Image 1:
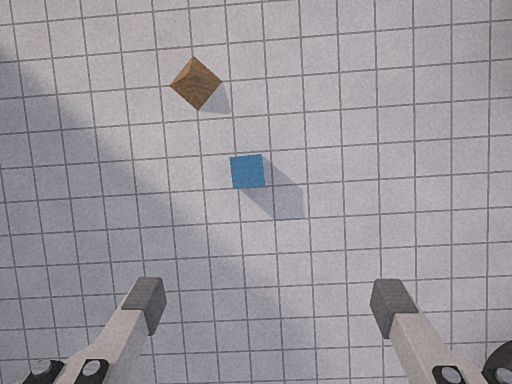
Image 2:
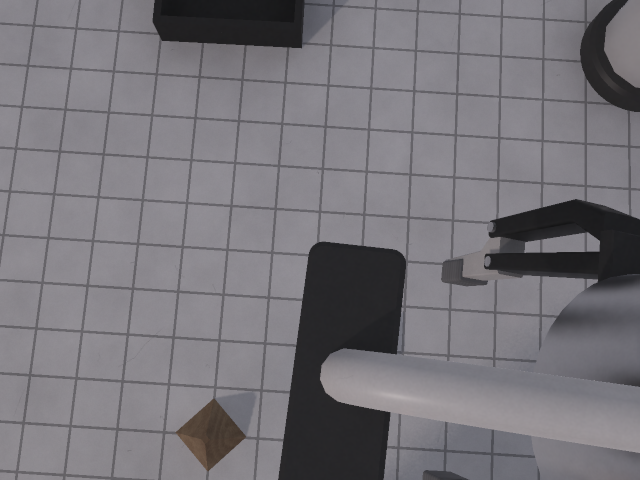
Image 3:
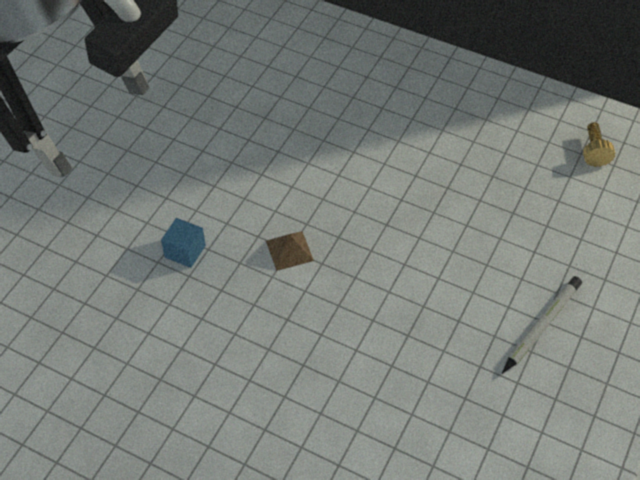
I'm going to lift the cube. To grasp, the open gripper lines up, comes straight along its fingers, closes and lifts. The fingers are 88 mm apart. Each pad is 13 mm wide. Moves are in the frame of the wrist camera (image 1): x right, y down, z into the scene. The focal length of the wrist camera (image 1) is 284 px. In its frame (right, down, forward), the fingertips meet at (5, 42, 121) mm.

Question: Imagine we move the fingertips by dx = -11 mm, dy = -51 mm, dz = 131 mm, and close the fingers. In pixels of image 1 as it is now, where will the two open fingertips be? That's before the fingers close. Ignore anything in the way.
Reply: (200, 182) and (299, 181)

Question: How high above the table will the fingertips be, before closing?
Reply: 16 mm

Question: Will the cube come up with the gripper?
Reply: Yes.

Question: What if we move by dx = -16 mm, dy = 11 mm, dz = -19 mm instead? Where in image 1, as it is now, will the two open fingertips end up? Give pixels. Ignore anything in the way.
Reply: (106, 336) and (349, 340)
